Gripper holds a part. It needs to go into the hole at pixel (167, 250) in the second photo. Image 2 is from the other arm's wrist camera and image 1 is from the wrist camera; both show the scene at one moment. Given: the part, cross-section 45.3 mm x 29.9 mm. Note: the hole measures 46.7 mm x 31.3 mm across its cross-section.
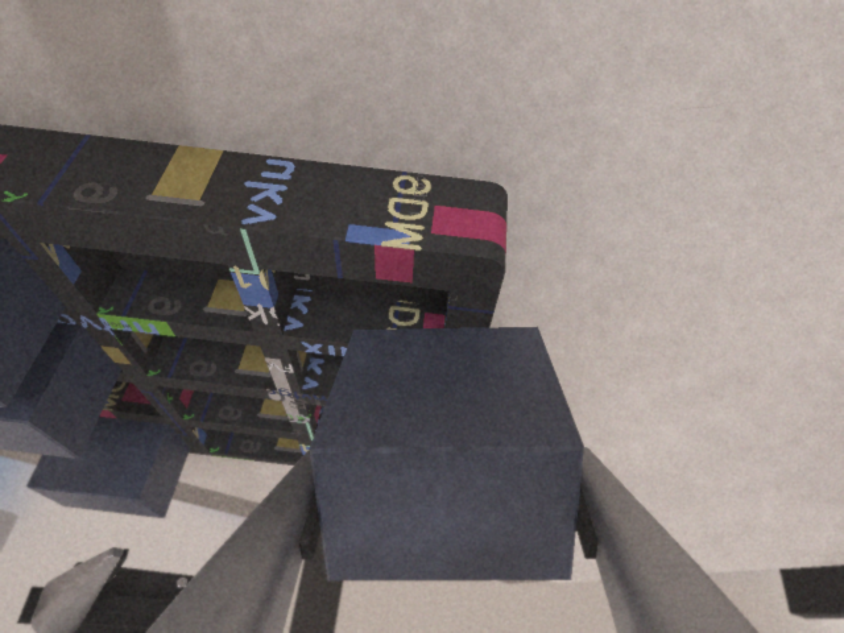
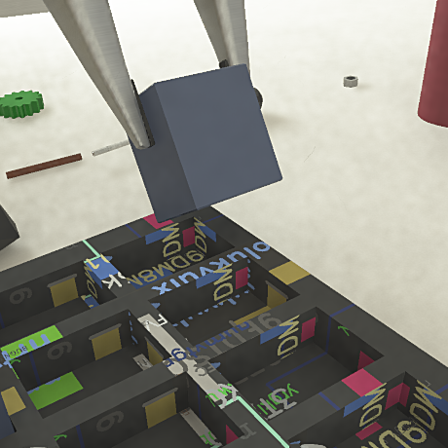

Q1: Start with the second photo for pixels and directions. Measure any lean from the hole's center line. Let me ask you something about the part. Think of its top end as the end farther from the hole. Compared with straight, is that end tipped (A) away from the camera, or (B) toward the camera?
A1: A
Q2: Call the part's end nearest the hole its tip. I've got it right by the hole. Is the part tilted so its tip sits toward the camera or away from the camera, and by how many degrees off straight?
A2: Tip toward the camera, 30.1°
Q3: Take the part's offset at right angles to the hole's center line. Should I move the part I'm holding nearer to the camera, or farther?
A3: I should move it nearer.
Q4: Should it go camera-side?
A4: Yes.
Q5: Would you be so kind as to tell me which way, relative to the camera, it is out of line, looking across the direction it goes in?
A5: Away from the camera
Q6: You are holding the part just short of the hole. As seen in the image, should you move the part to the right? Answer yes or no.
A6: No
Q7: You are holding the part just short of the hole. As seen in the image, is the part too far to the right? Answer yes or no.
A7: Yes
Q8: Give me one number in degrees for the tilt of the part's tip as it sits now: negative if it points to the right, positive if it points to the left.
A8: -15.3°
